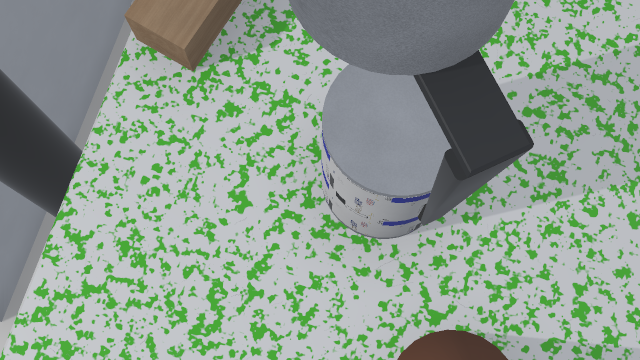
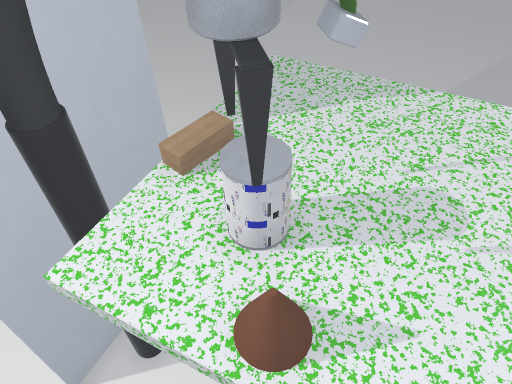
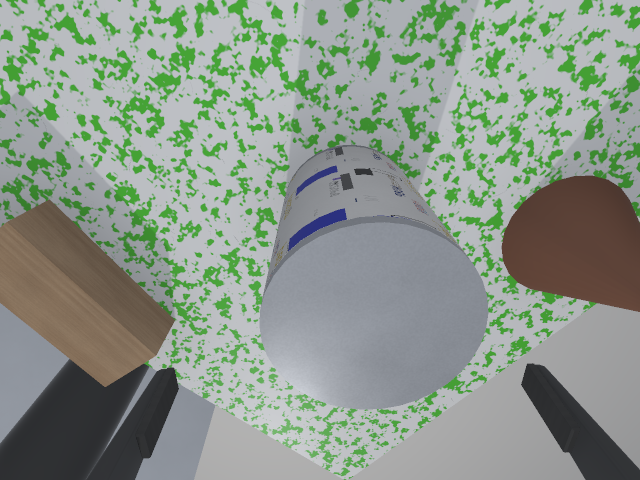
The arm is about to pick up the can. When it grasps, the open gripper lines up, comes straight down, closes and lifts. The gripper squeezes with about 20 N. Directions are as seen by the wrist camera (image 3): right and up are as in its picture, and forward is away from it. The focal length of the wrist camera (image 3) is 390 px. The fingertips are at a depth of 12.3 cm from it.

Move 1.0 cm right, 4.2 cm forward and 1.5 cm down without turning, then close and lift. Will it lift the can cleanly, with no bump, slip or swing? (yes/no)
no

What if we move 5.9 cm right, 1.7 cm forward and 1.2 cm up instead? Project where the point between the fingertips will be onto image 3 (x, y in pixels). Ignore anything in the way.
(512, 326)

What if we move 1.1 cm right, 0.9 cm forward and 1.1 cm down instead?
(381, 398)

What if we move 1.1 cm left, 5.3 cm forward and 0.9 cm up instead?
(316, 315)

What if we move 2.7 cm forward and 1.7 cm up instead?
(345, 305)

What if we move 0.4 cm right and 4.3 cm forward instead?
(352, 340)

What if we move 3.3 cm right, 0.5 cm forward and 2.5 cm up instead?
(451, 292)

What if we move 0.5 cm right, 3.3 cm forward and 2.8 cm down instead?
(356, 416)

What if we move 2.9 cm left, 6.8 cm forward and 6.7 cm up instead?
(279, 190)
